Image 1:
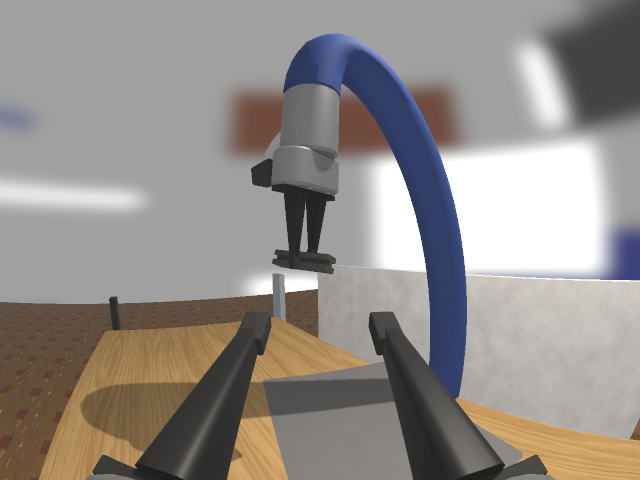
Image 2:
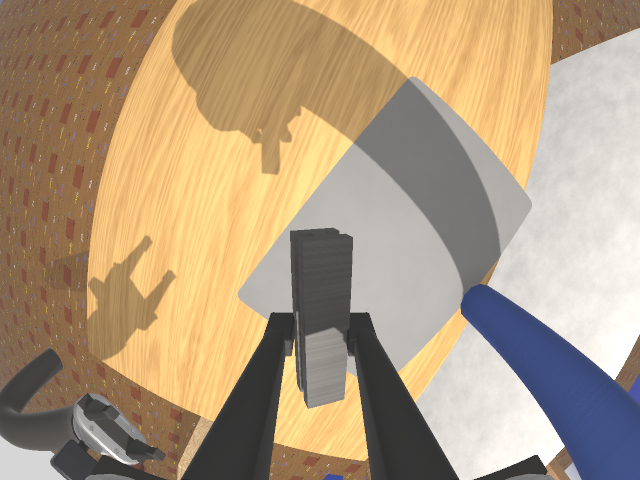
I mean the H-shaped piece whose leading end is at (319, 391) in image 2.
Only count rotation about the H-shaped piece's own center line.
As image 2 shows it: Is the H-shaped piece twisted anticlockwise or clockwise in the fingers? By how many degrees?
Anticlockwise, 20°
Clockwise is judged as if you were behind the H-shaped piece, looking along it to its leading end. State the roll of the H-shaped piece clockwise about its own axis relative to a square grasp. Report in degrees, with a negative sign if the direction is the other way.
-20
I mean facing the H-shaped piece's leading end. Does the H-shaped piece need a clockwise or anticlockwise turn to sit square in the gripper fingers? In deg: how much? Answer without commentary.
Anticlockwise, 20°
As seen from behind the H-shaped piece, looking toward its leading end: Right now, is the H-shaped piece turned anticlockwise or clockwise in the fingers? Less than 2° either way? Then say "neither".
Anticlockwise
